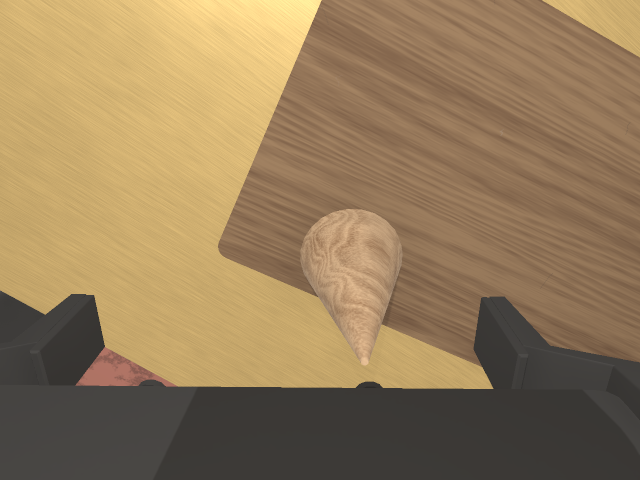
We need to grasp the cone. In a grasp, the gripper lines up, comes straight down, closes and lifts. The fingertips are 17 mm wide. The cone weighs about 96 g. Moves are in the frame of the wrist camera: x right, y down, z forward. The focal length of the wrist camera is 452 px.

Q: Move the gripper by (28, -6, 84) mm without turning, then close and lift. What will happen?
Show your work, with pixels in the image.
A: Open fingertips: (250, 274) and (473, 276)
Their height above the table: 100 mm
Way in: clear.
Between the pads: nothing. They close 21 mm to the side of it.
Answer: The fingers miss it, and close on air.
